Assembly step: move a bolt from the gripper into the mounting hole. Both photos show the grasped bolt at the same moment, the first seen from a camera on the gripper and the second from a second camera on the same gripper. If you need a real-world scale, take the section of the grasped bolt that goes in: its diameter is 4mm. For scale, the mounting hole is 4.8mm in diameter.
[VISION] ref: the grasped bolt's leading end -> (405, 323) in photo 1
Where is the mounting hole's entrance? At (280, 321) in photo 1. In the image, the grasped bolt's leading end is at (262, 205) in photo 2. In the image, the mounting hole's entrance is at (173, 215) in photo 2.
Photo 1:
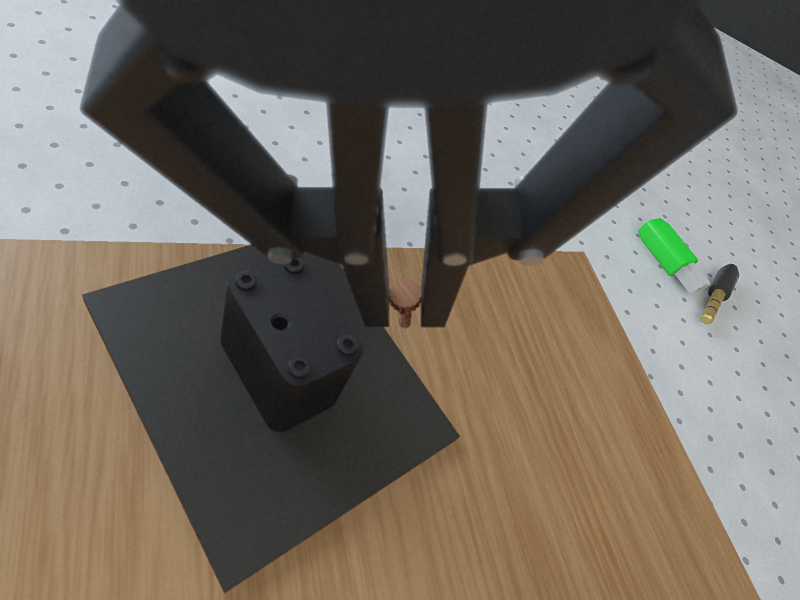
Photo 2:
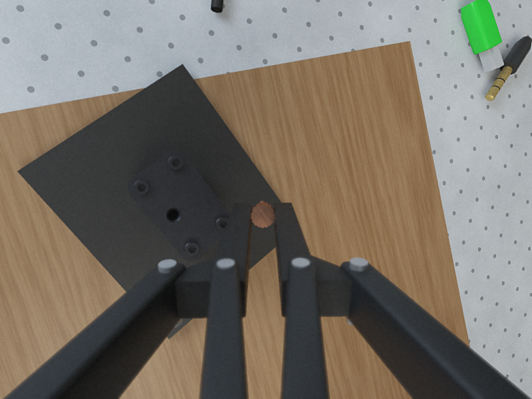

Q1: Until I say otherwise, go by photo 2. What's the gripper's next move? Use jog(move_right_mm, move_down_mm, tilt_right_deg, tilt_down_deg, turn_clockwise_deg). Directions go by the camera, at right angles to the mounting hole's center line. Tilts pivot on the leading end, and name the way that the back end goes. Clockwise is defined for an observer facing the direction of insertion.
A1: jog(-38.4, 4.1, 18, -9, 0)
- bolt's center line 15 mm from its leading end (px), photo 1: (405, 302)
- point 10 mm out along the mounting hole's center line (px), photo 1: (285, 304)
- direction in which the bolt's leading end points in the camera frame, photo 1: [0.00, 0.46, 0.89]
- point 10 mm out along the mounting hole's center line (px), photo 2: (175, 217)
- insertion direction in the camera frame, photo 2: [-0.33, -0.04, 0.94]
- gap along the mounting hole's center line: 7 mm
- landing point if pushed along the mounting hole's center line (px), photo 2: (258, 204)
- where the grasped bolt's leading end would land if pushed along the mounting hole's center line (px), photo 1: (398, 333)
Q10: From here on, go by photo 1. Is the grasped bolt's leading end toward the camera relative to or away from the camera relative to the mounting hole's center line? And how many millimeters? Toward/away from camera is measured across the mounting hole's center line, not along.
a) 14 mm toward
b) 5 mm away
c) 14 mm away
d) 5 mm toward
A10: c
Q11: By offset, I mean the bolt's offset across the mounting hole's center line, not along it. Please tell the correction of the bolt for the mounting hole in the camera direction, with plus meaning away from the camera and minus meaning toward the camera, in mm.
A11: -14 mm
